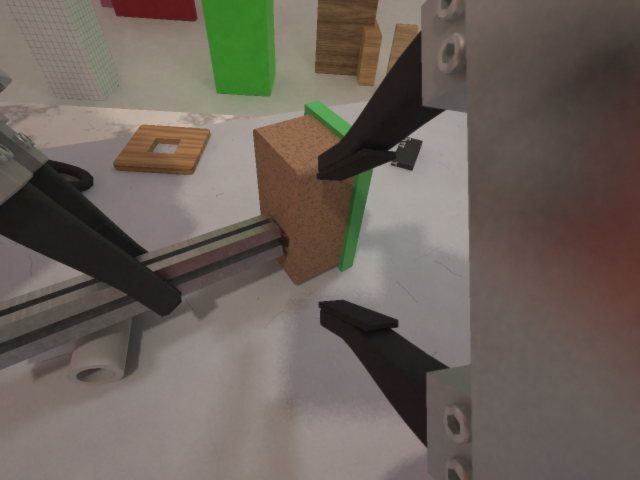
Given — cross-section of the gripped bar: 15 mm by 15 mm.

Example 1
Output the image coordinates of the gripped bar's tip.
x=273, y=234
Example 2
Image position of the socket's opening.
x=279, y=238
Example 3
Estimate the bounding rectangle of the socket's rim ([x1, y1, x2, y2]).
[270, 215, 288, 260]
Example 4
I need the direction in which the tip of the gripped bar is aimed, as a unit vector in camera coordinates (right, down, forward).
[0.83, -0.34, 0.45]
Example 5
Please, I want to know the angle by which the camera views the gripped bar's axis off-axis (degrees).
70.4°
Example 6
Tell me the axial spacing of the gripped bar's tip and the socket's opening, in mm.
3 mm
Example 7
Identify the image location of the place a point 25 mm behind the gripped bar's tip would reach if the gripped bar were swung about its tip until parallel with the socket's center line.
x=221, y=255
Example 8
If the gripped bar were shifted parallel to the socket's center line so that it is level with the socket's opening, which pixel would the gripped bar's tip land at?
x=279, y=231
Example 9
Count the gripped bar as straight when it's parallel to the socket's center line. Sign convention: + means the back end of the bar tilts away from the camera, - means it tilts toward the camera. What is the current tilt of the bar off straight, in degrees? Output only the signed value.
-2.2
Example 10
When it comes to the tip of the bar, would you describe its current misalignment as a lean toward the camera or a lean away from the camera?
Away
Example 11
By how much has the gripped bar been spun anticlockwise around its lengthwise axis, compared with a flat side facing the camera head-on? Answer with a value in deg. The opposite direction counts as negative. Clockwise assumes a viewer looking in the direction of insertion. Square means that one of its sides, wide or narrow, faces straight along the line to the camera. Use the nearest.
-31.5
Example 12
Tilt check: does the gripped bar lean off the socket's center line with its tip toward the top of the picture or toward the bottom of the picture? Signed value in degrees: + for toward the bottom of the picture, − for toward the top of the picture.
+2.1
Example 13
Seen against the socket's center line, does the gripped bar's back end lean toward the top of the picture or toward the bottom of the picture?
up
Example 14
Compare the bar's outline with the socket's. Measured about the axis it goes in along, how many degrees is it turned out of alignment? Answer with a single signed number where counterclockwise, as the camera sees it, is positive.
+17.6 degrees
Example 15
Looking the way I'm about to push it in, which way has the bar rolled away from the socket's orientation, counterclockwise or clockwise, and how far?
Counterclockwise, 17.6°.
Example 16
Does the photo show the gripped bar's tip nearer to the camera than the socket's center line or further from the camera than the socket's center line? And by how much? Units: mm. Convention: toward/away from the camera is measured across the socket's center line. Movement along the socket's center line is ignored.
nearer, 3 mm
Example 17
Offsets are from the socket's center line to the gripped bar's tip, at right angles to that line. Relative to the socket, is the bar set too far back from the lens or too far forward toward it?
Too far forward toward the lens, 3 mm.
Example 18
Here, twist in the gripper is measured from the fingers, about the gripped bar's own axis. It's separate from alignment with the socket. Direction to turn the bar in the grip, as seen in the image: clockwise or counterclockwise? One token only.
counterclockwise
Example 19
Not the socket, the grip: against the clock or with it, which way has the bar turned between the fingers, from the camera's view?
with
